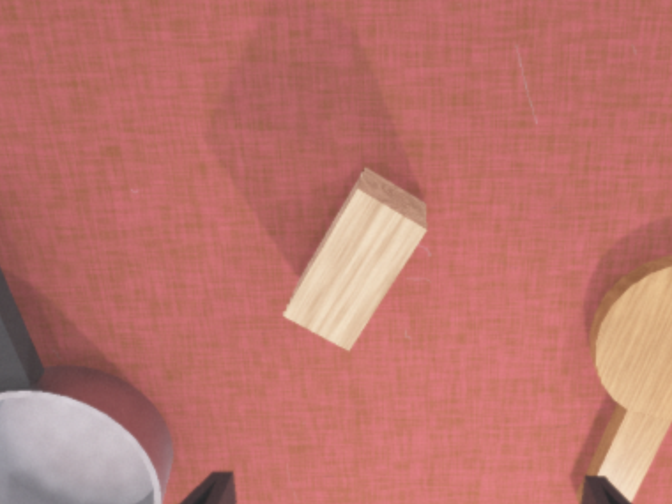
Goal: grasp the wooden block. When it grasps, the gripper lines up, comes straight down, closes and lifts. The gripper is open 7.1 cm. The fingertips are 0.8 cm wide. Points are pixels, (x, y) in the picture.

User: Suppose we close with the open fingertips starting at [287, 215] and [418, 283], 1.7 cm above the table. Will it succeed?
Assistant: Yes.
